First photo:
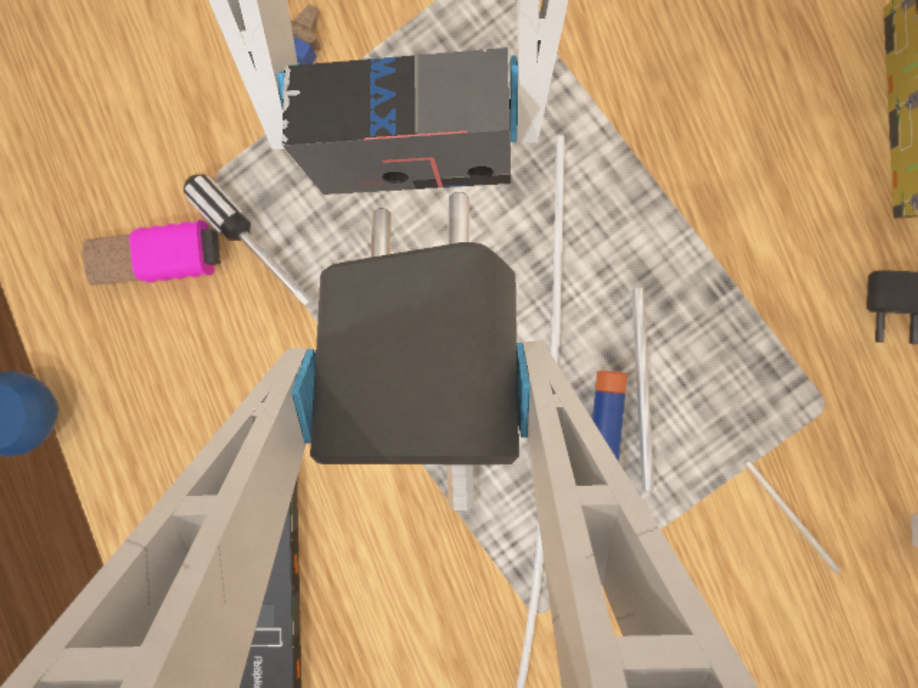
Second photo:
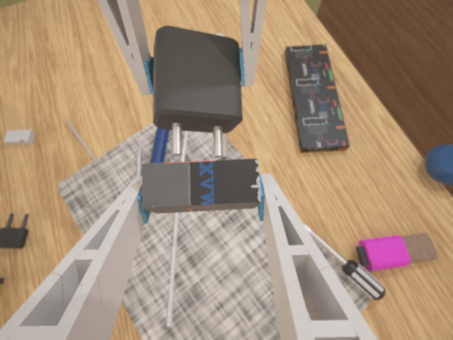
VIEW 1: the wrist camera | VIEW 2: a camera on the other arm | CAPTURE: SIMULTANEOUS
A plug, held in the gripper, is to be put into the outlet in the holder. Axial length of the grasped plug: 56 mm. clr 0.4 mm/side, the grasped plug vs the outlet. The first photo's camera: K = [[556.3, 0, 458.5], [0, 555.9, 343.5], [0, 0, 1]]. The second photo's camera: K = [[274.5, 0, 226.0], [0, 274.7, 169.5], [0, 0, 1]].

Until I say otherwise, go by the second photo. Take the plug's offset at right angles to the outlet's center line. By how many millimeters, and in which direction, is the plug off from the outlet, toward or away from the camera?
1.0 mm toward the camera

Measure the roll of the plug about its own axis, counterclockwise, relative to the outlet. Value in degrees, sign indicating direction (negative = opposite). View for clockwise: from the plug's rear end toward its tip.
18

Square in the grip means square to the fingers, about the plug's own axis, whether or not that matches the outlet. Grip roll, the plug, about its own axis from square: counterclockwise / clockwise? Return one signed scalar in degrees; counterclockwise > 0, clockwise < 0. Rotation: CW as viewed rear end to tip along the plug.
23

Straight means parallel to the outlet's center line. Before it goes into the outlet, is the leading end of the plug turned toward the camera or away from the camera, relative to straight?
away

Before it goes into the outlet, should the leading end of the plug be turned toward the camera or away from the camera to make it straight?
toward
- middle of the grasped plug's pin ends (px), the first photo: [419, 203]
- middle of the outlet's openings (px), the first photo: [437, 175]
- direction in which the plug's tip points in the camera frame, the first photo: [0.00, -0.98, 0.21]
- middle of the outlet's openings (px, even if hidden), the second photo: [189, 172]
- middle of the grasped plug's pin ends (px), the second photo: [198, 156]
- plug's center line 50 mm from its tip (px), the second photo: [196, 55]
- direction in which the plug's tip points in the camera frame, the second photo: [0.04, 0.98, -0.18]
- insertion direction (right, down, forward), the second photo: [0.05, 0.97, -0.24]
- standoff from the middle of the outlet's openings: 6.7 mm
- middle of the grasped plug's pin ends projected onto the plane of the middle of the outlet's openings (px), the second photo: [198, 171]
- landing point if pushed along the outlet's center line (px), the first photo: [419, 174]

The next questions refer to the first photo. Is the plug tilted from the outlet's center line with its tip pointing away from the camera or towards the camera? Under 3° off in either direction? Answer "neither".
away
